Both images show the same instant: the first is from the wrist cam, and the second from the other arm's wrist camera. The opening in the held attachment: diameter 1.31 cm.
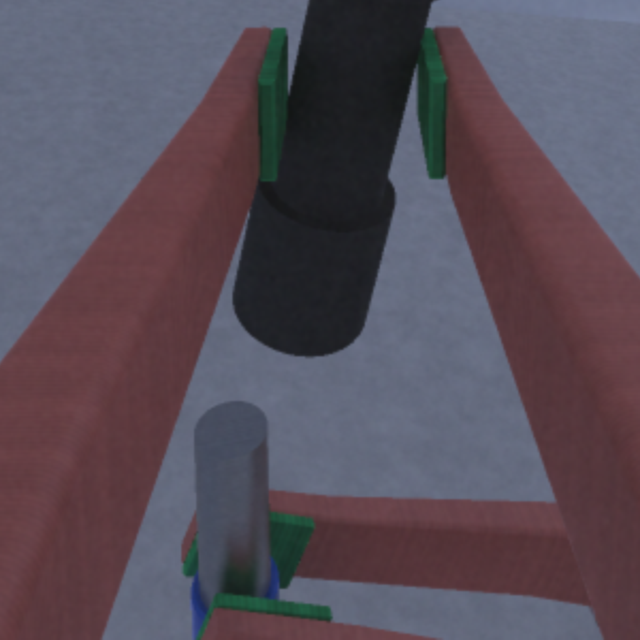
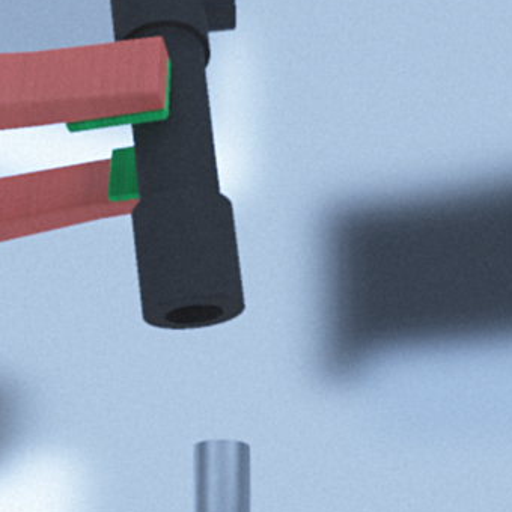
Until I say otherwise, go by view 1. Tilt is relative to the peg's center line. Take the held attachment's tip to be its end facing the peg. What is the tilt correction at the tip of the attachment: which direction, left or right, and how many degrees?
Right, 11°
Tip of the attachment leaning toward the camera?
No
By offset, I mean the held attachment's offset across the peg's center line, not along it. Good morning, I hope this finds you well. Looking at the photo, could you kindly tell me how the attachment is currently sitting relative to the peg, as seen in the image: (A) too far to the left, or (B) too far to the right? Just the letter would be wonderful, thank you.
B
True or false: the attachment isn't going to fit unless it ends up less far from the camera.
False
